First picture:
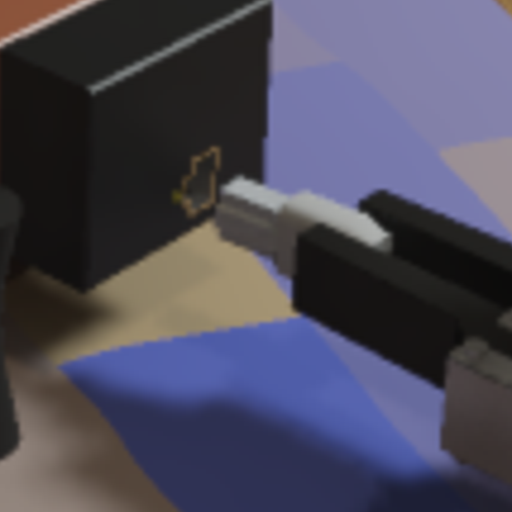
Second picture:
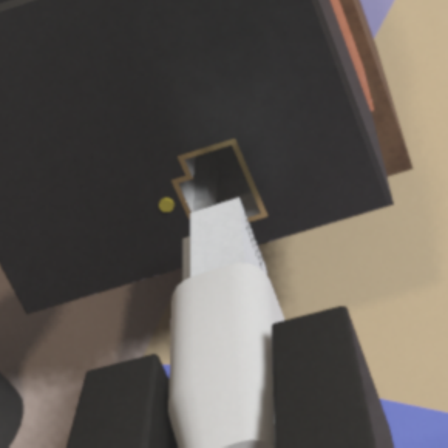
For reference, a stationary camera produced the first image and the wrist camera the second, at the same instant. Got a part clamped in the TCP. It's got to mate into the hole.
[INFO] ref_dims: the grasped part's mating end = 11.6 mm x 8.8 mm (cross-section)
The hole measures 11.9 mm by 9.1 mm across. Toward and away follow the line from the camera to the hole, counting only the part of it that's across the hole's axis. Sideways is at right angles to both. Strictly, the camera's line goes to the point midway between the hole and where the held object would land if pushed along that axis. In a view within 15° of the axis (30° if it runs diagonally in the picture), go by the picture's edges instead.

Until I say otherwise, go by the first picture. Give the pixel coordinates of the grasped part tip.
[228, 207]

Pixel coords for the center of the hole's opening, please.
[202, 181]

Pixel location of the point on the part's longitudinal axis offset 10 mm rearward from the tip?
[269, 223]

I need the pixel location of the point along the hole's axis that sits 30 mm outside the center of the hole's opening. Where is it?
[318, 236]

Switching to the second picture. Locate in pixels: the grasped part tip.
[228, 240]

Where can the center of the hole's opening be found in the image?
[223, 186]

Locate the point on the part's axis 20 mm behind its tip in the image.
[236, 358]

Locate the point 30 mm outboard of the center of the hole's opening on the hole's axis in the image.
[215, 364]

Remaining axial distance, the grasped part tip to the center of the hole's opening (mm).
7.1 mm

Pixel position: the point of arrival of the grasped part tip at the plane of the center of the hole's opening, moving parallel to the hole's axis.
[229, 205]

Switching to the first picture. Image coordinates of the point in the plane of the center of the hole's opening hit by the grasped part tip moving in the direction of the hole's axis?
[201, 194]

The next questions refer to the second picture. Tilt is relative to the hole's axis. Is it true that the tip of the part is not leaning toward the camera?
Yes

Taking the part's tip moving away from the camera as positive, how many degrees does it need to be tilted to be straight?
-2°

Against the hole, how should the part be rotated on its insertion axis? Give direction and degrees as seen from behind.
Anticlockwise 2°

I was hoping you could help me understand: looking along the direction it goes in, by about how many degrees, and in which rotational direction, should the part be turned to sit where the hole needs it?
2° counterclockwise

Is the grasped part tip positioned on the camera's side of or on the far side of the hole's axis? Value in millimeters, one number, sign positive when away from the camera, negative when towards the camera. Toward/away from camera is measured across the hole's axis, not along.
3.0

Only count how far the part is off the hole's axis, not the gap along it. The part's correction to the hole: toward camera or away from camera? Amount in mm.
Toward camera, 3.0 mm.
